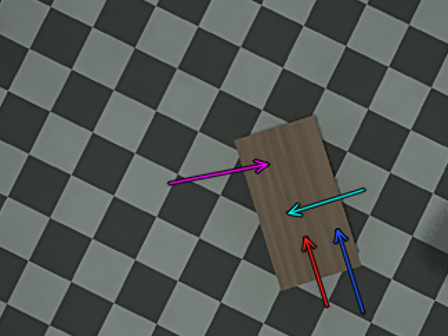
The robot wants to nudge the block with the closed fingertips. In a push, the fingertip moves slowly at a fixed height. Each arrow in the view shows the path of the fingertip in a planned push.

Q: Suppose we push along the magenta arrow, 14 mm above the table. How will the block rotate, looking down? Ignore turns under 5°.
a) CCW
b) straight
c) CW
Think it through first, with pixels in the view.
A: The push goes from (169, 183) to (266, 164).
In the view, it goes mostly right.
The center of mass is at (296, 202).
The push's line passes above the center of mass.
Pushing right, above the center of mass, turns it clockwise.
Answer: c
